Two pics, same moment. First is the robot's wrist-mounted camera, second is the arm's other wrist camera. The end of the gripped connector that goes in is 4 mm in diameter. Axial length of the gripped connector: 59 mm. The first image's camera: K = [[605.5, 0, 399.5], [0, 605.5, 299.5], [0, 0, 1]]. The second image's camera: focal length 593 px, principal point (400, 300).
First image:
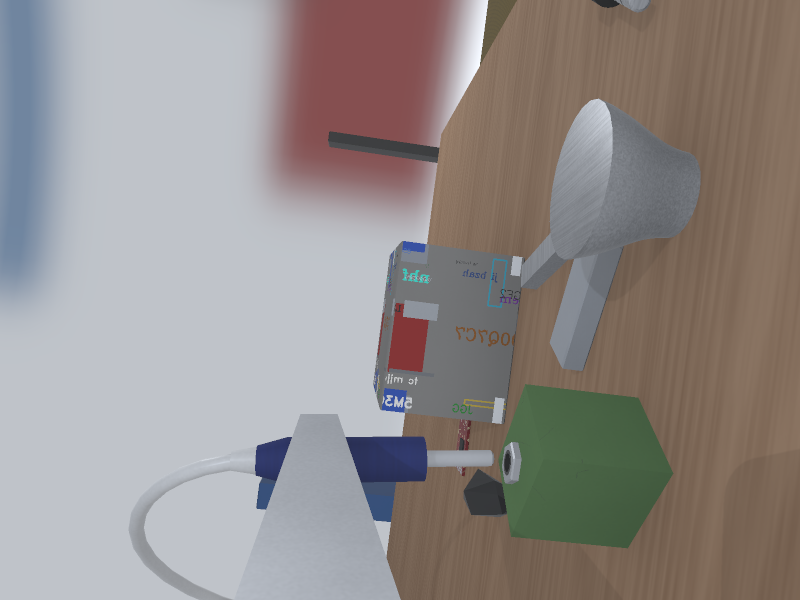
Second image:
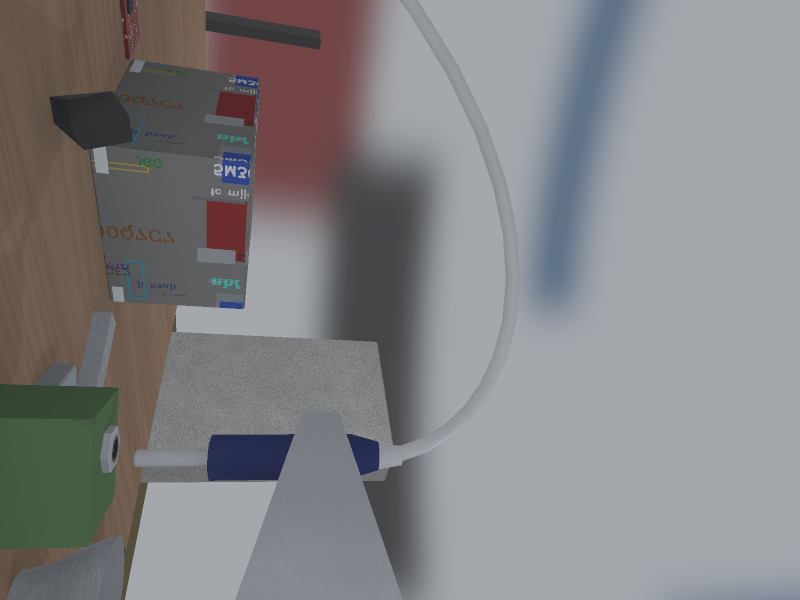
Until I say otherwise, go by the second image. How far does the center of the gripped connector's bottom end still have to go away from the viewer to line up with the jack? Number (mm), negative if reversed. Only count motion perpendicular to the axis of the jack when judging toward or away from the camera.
0.0
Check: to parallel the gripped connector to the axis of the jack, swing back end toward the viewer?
no
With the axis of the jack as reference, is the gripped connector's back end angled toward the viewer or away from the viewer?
toward
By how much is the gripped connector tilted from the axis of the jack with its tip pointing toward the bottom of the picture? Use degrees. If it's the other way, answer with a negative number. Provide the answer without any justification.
1
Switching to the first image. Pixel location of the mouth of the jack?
(507, 462)
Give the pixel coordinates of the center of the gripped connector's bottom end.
(492, 458)
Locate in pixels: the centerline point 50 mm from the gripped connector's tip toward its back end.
(294, 460)
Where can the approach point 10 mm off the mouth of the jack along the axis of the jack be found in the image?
(469, 458)
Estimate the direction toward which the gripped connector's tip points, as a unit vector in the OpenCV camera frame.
[0.99, 0.03, 0.13]
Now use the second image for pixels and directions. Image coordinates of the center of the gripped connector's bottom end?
(134, 458)
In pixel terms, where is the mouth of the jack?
(115, 448)
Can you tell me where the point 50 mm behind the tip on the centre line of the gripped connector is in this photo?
(342, 456)
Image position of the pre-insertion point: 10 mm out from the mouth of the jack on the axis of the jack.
(159, 449)
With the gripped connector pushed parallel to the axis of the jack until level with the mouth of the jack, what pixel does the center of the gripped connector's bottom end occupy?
(114, 458)
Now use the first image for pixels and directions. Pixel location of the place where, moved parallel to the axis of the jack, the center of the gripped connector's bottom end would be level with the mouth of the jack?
(509, 459)
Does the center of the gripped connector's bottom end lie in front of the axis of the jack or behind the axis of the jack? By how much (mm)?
in front, 2.0 mm
